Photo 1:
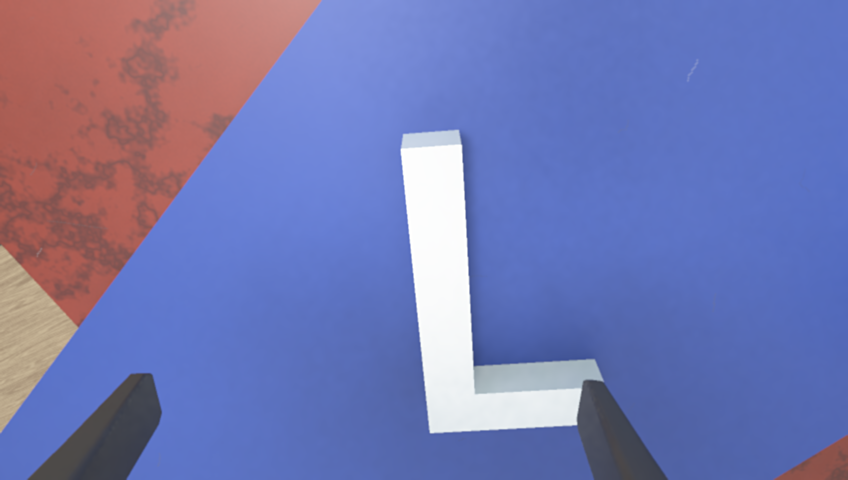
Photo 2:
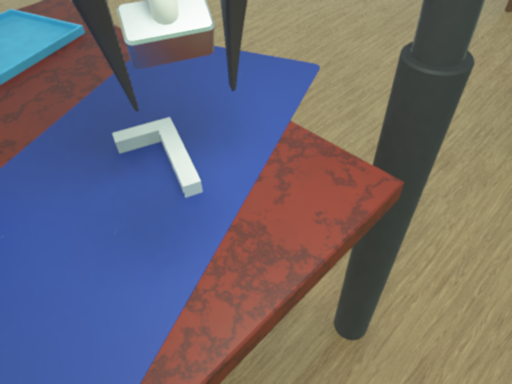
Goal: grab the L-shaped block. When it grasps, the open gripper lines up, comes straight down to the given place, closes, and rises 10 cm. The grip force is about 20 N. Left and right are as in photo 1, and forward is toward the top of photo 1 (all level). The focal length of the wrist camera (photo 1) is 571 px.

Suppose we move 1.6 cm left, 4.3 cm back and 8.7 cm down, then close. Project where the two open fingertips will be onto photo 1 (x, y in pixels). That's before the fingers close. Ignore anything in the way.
(241, 320) and (463, 324)

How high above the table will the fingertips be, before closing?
0.5 cm

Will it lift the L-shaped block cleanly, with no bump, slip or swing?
No.

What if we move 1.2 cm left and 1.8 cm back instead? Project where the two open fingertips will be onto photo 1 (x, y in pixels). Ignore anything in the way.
(116, 464) and (508, 470)

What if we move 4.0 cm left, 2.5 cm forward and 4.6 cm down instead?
(53, 182) and (381, 187)
